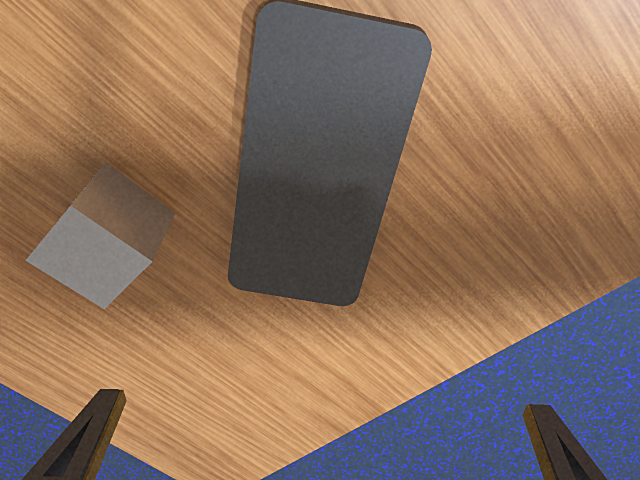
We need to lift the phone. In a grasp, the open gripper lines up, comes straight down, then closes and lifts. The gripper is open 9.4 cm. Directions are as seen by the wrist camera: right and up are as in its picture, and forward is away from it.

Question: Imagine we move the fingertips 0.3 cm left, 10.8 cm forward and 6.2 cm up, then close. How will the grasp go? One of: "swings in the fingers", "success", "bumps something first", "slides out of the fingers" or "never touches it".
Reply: never touches it
